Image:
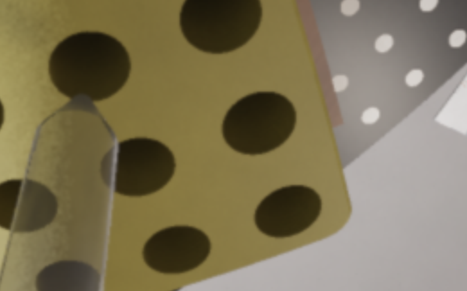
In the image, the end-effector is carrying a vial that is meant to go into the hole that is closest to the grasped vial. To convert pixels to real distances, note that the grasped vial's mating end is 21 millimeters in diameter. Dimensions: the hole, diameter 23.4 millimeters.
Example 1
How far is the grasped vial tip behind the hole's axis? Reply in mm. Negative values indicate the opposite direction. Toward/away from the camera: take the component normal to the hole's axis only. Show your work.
Tip at (82, 102), hole at (89, 67)
Gap along the axis ≈ 13.4 mm
Pushed straight in, it lands at (81, 75)
Its miss has a component of 7.8 px away from the viewer
Scale that way ≈ 3.03 px/mm
Offset = 7.8 / 3.03 = 2.6 mm
Answer: 2.6

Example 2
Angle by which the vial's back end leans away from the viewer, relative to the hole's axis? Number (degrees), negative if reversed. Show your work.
If it were straight, the vial would be seen about 34° from end-on
It's seen about 34° from end-on
Its back end leans 34 - 34 = 0°
Answer: 0

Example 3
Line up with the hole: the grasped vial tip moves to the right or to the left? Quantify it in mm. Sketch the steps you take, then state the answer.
Tip at (82, 102), hole at (89, 67)
Gap along the axis ≈ 13.4 mm
Pushed straight in, it lands at (81, 75)
Its miss has a component of 8.9 px to the left
Scale that way ≈ 3.55 px/mm
Offset = 8.9 / 3.55 = 2.5 mm
Answer: right, 2.5 mm

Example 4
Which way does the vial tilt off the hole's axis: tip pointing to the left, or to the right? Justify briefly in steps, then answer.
Tip at (82, 102)
50 mm back along its center line: (60, 231)
If it were straight, that would be at (86, 231)
The difference has a component of 25.8 px to the left
At about 4.66 px/mm, that's 25.8 / 4.66 = 5.5 mm
Its back end leans asin(5.5 / 50) = 6° that way, so its tip points to the right
Answer: right

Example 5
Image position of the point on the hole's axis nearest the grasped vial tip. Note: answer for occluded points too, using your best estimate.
(91, 93)

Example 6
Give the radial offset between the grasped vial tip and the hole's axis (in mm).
3.6 mm
